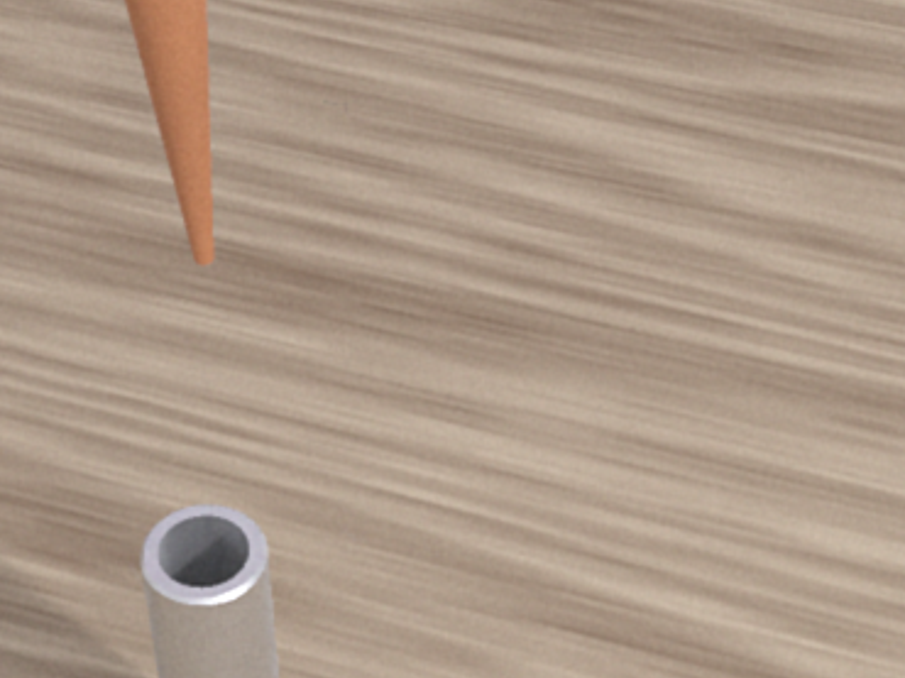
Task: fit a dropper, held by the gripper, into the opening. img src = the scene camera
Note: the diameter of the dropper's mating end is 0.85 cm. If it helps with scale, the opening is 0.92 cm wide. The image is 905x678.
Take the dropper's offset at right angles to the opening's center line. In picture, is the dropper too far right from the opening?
Yes
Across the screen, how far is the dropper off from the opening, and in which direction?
3 mm to the right
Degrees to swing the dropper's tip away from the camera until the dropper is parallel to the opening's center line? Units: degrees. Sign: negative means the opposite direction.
-1
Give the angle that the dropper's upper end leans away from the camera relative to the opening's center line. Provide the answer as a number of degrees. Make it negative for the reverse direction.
-1
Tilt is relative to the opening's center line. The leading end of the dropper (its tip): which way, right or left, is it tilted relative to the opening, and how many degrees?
Right, 2°
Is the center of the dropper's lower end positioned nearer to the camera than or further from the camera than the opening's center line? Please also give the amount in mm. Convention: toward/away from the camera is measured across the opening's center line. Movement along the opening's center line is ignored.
nearer, 4 mm
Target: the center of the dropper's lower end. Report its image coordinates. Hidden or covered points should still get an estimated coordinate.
[203, 257]
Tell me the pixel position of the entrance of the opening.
[203, 551]
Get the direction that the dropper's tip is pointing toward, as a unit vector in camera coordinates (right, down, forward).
[0.07, 0.62, 0.78]
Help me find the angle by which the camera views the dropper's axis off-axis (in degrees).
44°
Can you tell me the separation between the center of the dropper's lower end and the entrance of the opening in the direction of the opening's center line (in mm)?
44 mm
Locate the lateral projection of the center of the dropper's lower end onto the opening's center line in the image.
[164, 232]
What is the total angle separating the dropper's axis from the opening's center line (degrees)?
2°
